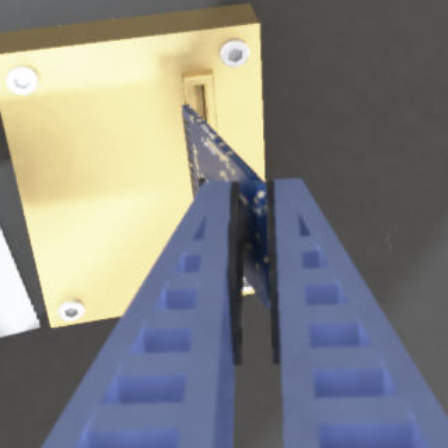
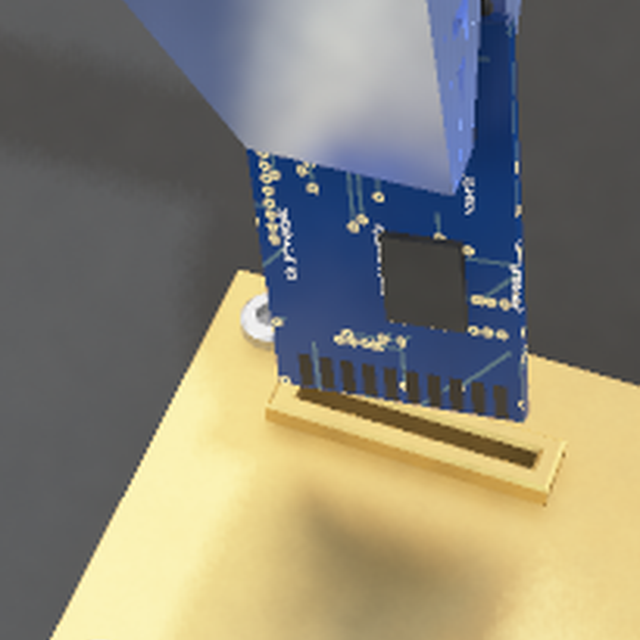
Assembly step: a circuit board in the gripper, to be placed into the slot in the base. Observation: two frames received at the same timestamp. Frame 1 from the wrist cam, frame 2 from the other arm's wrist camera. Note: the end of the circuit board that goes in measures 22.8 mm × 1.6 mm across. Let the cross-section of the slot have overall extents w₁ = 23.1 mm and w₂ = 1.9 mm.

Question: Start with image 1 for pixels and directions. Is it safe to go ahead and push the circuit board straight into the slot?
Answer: No. Swing the circuit board's back end 12 degrees to the left and 9 degrees further from the camera, pivoting on its tip. Shift the circuit board 4 mm to the right and 1 mm further from the camera. Then guide it straight in.
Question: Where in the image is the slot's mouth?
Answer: x=203, y=134
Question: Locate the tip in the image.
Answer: x=191, y=157
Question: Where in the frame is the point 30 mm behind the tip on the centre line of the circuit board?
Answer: x=245, y=223
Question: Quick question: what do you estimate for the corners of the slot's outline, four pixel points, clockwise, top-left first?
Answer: x=195, y=86, x=204, y=85, x=211, y=177, x=202, y=179
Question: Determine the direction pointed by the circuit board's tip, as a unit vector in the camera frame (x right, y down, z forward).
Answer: [-0.37, -0.31, 0.88]
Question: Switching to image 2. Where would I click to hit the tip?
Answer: x=402, y=398
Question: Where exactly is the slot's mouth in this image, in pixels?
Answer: x=415, y=422
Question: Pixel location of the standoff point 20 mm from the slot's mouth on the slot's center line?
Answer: x=426, y=284
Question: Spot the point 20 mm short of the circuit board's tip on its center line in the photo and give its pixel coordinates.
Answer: x=385, y=211
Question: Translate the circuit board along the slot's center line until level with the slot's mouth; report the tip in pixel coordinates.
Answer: x=398, y=451
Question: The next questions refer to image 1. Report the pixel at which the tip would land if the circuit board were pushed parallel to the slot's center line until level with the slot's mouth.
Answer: x=185, y=135
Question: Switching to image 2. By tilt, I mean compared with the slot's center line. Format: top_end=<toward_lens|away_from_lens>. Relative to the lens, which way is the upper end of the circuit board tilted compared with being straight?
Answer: top_end=away_from_lens
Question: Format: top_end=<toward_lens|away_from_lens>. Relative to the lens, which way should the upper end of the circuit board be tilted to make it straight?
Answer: top_end=toward_lens
